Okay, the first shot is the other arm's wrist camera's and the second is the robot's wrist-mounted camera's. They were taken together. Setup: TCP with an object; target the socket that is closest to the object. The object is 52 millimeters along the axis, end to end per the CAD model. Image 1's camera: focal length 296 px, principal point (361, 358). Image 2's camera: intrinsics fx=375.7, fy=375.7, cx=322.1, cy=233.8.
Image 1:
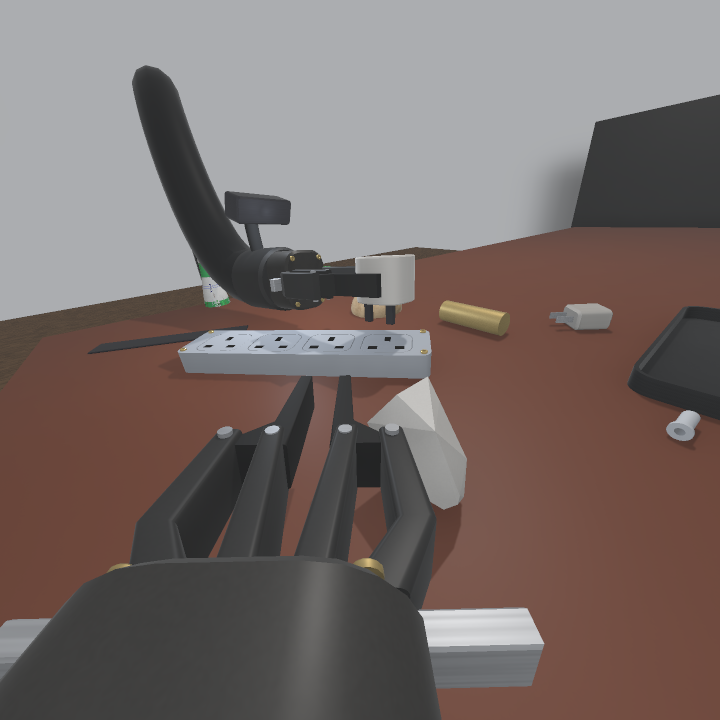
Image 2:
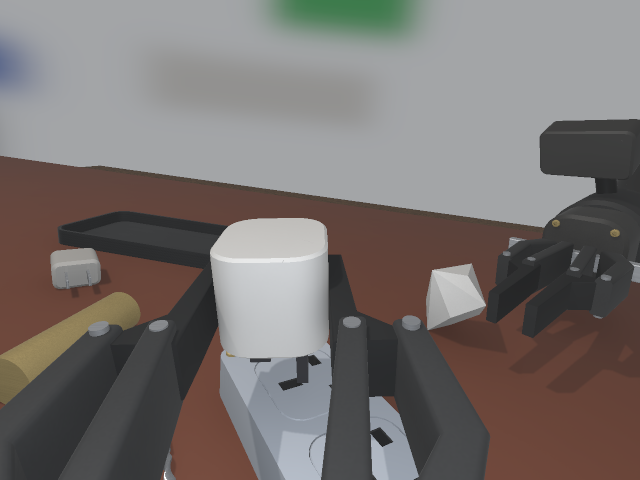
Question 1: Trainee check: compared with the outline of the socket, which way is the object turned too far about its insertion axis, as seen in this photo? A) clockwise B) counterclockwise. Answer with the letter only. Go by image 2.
A
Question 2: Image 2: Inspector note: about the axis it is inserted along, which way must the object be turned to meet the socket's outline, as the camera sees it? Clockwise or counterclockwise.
counterclockwise
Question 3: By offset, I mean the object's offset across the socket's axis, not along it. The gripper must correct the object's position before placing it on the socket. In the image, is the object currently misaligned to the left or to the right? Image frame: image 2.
To the left
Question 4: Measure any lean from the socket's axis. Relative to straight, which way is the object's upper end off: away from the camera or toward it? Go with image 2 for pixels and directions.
Its upper end is off toward the camera.
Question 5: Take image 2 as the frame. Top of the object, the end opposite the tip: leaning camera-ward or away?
Camera-ward
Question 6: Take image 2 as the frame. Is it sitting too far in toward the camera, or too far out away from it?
Too far in toward the camera
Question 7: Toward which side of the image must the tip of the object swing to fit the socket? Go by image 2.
Left
